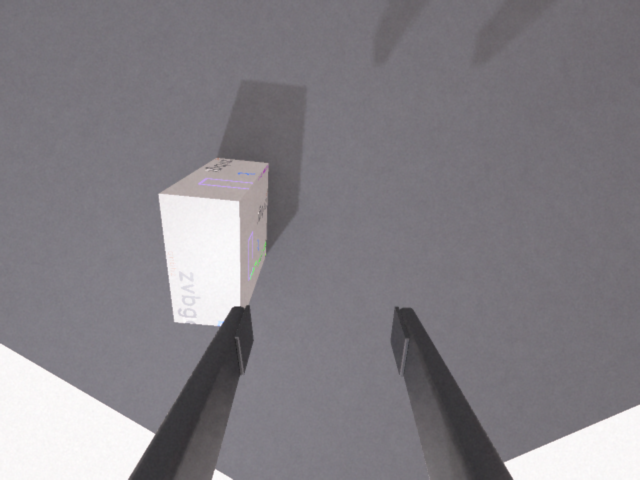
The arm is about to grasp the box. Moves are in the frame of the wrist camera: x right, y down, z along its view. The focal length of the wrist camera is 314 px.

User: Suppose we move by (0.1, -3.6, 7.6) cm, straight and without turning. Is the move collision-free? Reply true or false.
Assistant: true

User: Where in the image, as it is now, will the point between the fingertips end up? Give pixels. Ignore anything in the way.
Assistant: (322, 228)

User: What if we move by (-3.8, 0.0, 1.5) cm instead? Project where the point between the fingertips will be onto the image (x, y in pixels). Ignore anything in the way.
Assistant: (227, 313)

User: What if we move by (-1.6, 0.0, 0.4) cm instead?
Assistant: (279, 320)

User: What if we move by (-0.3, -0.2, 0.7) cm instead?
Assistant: (312, 313)

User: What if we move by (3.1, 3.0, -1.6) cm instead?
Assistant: (425, 436)

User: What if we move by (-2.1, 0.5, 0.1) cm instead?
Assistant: (261, 336)

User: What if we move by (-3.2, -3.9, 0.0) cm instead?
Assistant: (231, 212)

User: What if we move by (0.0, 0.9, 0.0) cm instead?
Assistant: (322, 349)

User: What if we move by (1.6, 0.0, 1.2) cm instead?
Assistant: (363, 315)
